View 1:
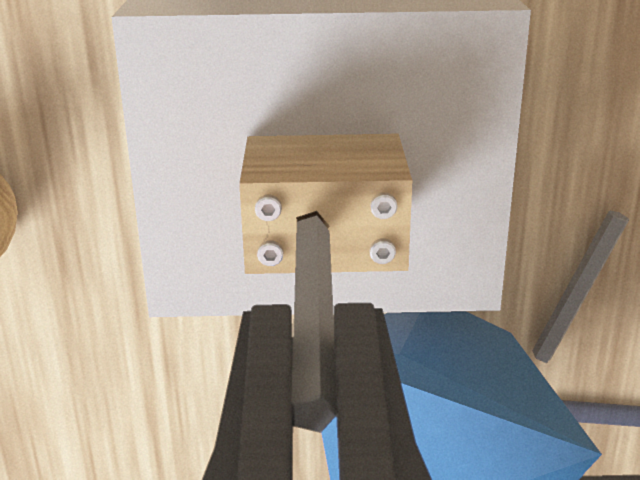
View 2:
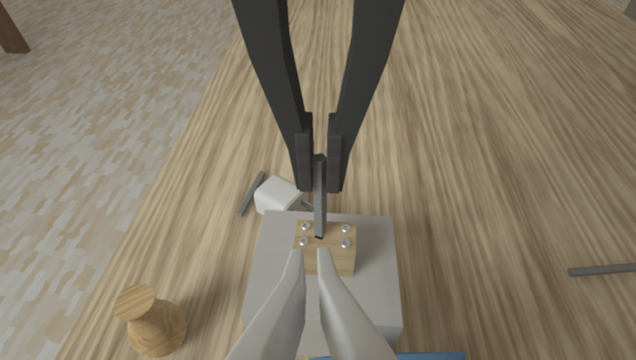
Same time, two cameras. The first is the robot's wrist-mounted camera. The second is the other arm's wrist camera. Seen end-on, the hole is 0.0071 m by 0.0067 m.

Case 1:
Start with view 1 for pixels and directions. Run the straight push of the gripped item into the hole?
Yes. It's lined up and straight, so push it straight in.
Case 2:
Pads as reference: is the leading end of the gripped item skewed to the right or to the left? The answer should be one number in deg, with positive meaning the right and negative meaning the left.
0
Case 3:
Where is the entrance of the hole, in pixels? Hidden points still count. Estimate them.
(311,226)
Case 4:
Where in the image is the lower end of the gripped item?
(311,230)
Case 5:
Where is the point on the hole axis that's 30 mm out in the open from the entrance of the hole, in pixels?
(313,306)
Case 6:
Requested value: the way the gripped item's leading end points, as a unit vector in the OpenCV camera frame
[-0.01, -0.46, 0.89]
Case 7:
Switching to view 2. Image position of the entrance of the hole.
(320,234)
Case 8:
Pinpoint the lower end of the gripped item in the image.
(320,232)
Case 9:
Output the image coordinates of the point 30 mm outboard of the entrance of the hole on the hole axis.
(320,199)
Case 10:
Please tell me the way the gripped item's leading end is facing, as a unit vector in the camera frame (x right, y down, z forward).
[0.01, 0.69, 0.72]
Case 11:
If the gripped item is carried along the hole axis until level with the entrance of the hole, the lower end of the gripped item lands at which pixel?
(320,234)
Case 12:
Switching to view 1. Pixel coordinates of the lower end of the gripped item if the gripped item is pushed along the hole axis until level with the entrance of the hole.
(311,226)
